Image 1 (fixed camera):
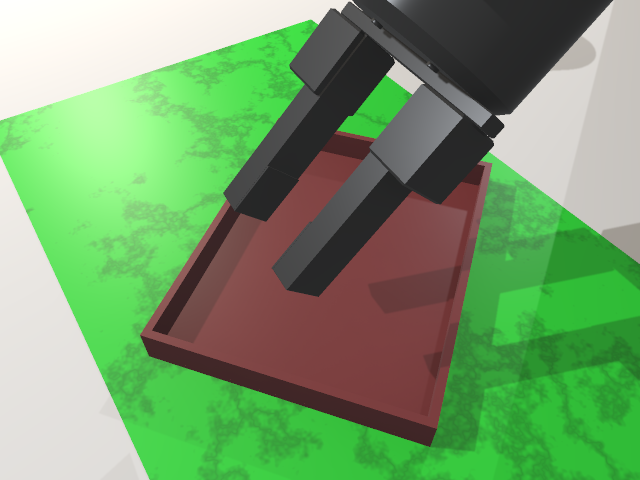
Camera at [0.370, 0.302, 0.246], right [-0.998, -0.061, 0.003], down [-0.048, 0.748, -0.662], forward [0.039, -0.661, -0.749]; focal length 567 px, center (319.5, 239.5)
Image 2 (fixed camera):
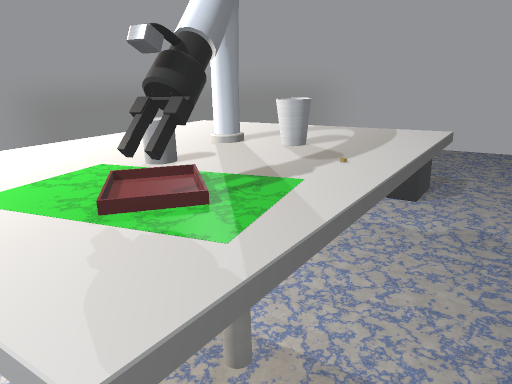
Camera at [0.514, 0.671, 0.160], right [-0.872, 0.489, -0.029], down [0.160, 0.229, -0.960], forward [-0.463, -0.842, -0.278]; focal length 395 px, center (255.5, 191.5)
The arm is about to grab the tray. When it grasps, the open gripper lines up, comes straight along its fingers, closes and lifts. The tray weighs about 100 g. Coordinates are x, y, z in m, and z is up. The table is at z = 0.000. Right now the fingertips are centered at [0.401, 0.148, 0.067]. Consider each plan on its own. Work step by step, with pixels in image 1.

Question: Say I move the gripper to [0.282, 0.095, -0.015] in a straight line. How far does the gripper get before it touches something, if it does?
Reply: Path of the gripper's tip: [268, 243] to [491, 278]
Height above the table: 0.067 m to -0.015 m
After 0.082 m, a finger hits the tray at [455, 304].
Answer: About 0.082 m

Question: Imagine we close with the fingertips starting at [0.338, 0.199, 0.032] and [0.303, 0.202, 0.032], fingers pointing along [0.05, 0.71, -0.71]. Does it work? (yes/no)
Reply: Open fingertips: [413, 405] and [502, 415]
Their height above the table: 0.032 m
Way in: clear.
Between the pads: nothing. They close 0.008 m short of it.
Answer: no

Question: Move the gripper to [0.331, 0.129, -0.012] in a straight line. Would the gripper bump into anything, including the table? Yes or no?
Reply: Path of the gripper's tip: [268, 243] to [411, 319]
Height above the table: 0.067 m to -0.012 m
After 0.078 m, a finger hits the tray at [452, 317].
Answer: Yes

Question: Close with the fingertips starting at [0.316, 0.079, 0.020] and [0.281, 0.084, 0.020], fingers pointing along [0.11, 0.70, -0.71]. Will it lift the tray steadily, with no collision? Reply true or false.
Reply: Open fingertips: [440, 213] and [504, 222]
Their height above the table: 0.020 m
Way in: clear.
The fingers overlap it by 0.009 m from their tips.
Width at the pads: 0.005 m
Once gripped, the pads press on it head-on.
Weight: about 100 g
Center of mass: [338, 255]
The pads can hold that.
Answer: true

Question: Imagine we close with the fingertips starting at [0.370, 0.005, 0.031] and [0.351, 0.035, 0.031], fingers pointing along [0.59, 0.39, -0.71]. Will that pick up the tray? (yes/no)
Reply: Open fingertips: [347, 113] and [378, 144]
Their height above the table: 0.031 m
Way in: clear.
Between the pads: nothing. They close 0.007 m short of it.
Answer: no

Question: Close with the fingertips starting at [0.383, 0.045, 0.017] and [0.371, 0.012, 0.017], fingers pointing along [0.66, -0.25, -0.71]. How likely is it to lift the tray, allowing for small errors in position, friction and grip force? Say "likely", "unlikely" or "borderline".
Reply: Open fingertips: [323, 171] and [345, 138]
Their height above the table: 0.017 m
Way in: a finger hits the tray at [368, 141].
Answer: unlikely
